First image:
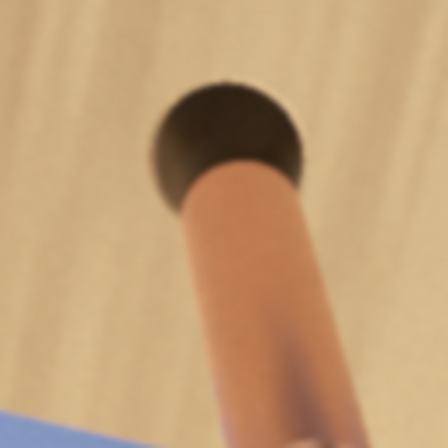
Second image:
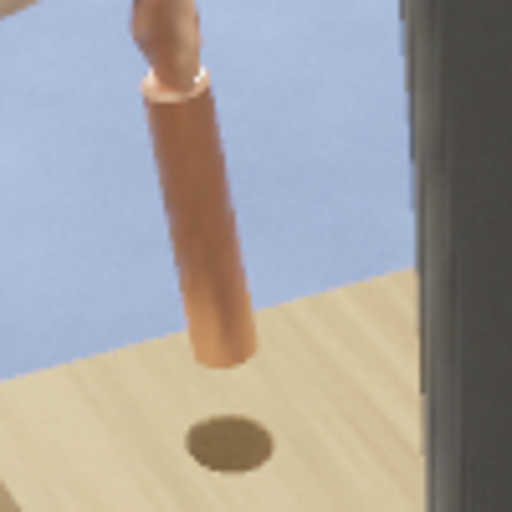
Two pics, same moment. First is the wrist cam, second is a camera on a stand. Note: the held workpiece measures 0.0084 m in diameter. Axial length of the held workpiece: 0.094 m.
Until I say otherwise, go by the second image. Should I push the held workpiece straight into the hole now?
Not yet. Tilt the held workpiece's rear end 11° right, pivoting on its leading end. Shift the held workpiece 1.0 mm right and 1.4 mm away from the camera. Then guide it straight in.
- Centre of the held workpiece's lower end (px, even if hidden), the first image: [241, 216]
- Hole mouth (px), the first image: [229, 159]
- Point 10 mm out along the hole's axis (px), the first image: [221, 197]
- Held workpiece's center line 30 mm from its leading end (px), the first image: [289, 414]
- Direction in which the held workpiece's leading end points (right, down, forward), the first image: [-0.15, -0.60, 0.79]
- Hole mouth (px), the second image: [230, 443]
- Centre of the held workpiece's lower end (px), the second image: [226, 352]
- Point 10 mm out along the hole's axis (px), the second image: [233, 381]
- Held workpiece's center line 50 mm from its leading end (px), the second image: [164, 23]
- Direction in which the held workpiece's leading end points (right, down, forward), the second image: [0.16, 0.82, 0.55]
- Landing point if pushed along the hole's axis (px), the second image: [221, 449]
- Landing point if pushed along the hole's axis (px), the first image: [252, 154]
